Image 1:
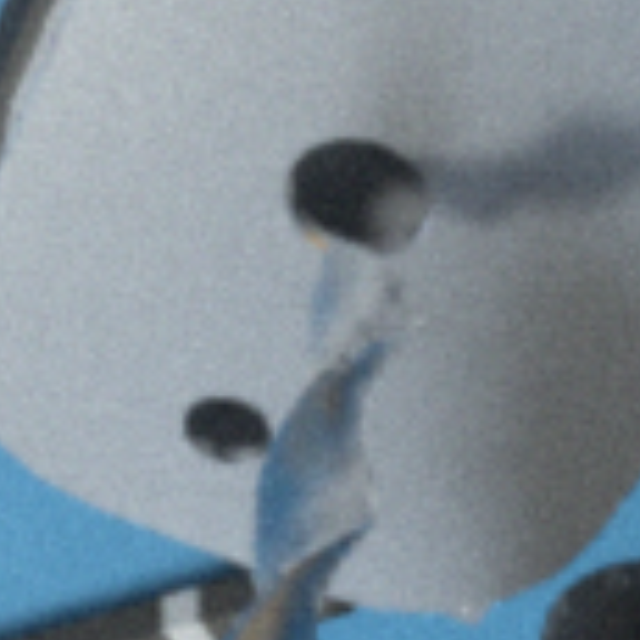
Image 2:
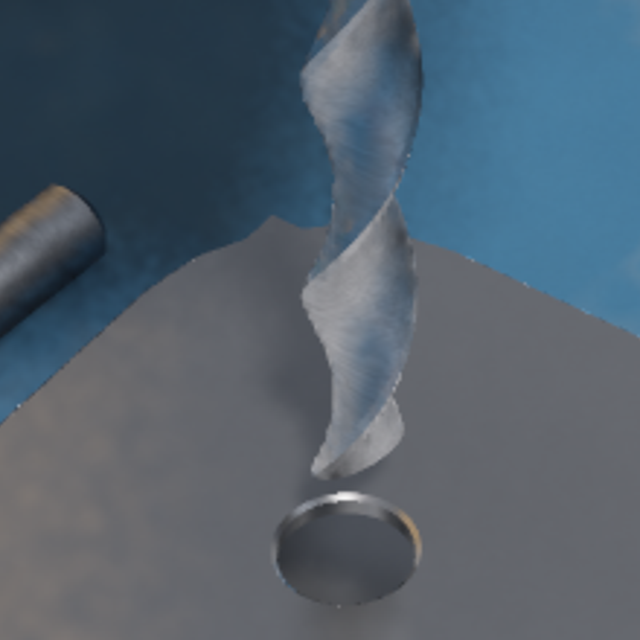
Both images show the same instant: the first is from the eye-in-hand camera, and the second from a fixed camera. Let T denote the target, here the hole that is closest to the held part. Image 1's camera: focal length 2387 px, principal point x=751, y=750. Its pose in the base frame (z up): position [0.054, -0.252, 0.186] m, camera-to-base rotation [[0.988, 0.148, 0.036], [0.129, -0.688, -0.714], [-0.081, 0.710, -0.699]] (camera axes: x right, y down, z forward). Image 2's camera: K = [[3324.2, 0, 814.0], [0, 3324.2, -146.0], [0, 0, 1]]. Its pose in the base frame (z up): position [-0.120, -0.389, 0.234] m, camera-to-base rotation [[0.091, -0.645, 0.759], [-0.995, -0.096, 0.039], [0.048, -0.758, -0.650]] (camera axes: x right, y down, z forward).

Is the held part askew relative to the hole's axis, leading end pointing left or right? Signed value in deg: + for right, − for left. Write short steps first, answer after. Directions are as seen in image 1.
Leading end at x=373, y=277
30 mm back along its center line: x=300, y=571
If it were straight, that would be at x=324, y=574
The difference has a component of 24.6 px left
At about 16.5 px/mm, that's 24.6 / 16.5 = 1.5 mm
Its back end leans asin(1.5 / 30) = 3° that way, so its leading end points right
Final answer: 3
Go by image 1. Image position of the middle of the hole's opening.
x=358, y=201
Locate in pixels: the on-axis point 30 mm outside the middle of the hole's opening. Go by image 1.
x=309, y=477
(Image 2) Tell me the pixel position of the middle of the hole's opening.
x=346, y=548
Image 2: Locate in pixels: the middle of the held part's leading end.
x=358, y=449
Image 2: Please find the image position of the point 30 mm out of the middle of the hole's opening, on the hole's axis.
x=352, y=238
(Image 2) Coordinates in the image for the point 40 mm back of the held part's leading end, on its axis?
x=361, y=26
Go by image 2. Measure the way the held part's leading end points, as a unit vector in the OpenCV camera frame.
[-0.09, 0.78, 0.62]
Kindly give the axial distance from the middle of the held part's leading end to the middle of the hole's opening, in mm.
8.3 mm
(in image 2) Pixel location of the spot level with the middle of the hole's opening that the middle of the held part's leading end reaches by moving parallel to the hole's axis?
x=356, y=529
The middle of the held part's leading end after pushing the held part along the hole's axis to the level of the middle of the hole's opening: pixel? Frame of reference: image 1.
x=384, y=207
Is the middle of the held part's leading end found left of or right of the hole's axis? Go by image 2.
Right
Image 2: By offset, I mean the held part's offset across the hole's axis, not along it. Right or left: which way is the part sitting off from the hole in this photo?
right
